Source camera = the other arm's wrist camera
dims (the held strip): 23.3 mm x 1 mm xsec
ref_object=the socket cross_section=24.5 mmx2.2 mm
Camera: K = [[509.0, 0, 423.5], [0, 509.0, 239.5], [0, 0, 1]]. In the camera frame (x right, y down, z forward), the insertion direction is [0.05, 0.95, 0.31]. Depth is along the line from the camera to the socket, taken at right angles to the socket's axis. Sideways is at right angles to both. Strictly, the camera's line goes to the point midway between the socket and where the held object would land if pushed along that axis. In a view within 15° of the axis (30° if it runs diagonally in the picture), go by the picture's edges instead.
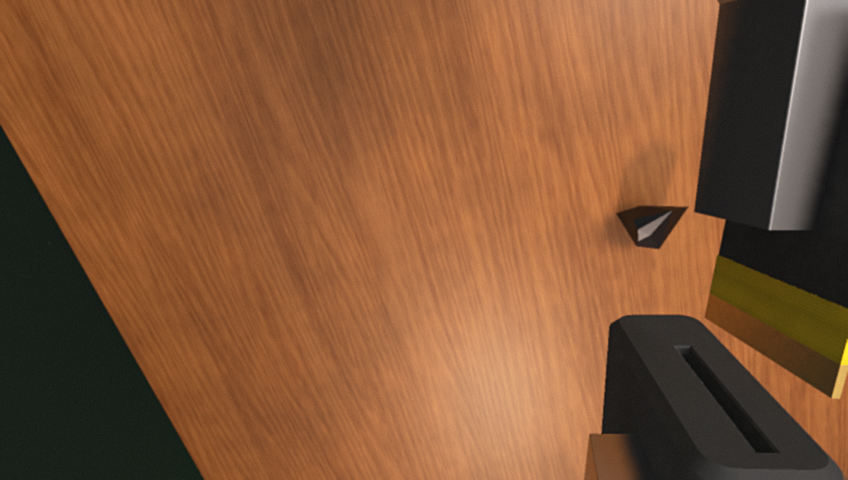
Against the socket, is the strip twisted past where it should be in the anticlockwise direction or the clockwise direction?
anticlockwise

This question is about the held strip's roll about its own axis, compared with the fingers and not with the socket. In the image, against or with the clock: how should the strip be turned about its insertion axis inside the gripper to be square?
against the clock

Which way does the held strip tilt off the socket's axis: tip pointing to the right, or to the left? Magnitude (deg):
left, 3°

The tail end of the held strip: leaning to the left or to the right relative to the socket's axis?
right

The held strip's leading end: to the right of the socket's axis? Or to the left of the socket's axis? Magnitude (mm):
right, 4.1 mm

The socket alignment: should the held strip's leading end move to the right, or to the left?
left

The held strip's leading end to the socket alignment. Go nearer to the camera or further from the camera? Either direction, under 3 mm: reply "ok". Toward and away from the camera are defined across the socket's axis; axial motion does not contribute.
ok

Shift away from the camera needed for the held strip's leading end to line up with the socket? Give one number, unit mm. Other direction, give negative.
0.6

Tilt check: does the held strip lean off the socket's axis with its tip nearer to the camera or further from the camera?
nearer

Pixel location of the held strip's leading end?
(760, 351)

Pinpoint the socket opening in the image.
(717, 390)

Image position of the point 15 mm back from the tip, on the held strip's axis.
(786, 240)

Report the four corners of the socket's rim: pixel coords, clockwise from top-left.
(675, 346), (689, 346), (776, 451), (756, 451)

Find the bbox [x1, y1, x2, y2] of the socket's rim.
[675, 346, 776, 451]

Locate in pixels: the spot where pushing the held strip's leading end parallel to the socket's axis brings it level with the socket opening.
(751, 401)
